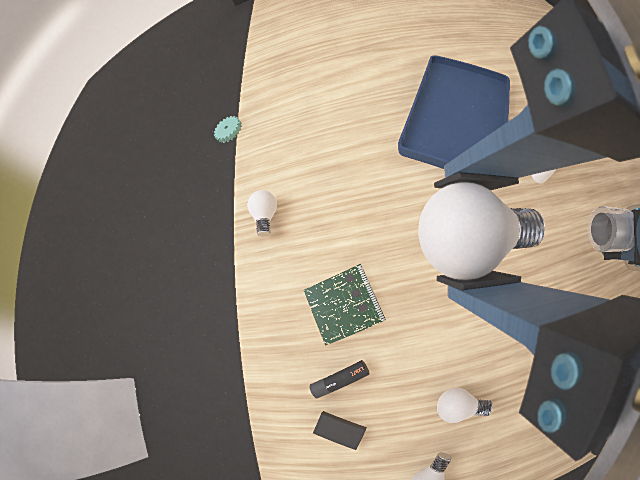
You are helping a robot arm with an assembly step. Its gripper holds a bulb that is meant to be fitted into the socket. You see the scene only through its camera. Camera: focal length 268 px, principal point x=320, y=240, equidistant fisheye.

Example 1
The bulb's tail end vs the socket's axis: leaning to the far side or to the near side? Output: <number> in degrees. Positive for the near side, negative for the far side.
12
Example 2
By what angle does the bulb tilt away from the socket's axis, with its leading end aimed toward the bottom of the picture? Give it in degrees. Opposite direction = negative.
-2
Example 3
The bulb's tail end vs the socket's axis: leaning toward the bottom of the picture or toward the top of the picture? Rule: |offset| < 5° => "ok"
ok
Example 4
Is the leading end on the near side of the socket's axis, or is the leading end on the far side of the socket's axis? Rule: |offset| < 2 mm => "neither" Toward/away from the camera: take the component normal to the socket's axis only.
Near side
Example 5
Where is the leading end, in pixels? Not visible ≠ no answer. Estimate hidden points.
x=532, y=227
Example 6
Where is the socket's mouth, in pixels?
x=601, y=229
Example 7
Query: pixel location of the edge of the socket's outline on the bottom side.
x=600, y=245
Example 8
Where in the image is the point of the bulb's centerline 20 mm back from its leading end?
x=492, y=229
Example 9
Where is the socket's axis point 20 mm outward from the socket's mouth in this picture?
x=575, y=228
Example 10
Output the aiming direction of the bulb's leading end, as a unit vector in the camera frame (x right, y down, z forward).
[1.00, -0.05, 0.03]
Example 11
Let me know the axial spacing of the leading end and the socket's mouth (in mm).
51.1
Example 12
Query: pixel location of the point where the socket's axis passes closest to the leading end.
x=521, y=227
